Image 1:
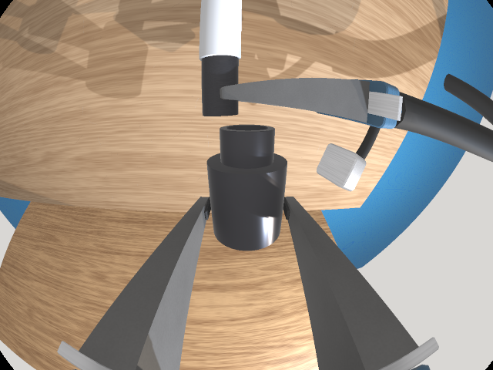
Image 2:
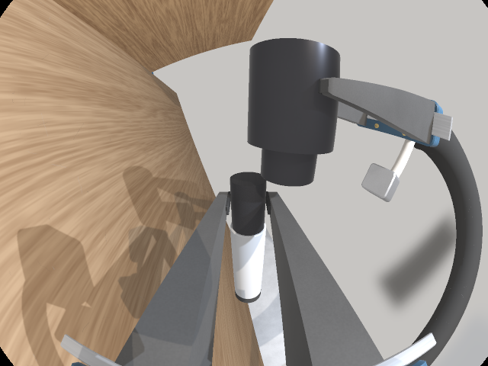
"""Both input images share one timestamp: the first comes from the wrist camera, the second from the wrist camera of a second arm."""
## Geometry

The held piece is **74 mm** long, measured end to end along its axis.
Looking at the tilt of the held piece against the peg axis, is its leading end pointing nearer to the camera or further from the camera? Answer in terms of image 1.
further
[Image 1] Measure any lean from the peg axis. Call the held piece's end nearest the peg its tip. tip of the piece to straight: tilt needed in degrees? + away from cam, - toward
-2°
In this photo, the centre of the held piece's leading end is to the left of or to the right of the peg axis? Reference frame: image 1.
right
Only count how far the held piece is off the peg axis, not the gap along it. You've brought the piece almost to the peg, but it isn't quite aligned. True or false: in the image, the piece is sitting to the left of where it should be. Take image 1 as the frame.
False
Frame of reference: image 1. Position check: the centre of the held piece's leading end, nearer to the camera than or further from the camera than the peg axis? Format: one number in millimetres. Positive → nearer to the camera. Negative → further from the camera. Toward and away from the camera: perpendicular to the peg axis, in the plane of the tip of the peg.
20.4
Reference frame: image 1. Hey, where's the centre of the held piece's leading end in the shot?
(247, 127)
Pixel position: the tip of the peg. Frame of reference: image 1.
(220, 114)
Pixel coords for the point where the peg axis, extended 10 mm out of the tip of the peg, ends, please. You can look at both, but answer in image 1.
(220, 128)
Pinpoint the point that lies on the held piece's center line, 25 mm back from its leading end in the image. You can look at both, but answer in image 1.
(247, 166)
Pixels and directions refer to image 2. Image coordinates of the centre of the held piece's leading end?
(287, 175)
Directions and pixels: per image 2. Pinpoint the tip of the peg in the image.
(248, 178)
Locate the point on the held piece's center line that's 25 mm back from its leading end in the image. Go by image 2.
(291, 135)
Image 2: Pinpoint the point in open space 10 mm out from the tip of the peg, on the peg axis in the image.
(248, 164)
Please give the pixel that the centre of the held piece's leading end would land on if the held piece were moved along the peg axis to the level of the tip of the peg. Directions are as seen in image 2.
(286, 185)
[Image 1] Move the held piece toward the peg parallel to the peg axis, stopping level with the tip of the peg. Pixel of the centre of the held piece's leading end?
(247, 116)
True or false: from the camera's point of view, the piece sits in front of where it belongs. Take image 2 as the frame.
True
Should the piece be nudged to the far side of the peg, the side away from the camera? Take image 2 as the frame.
Yes
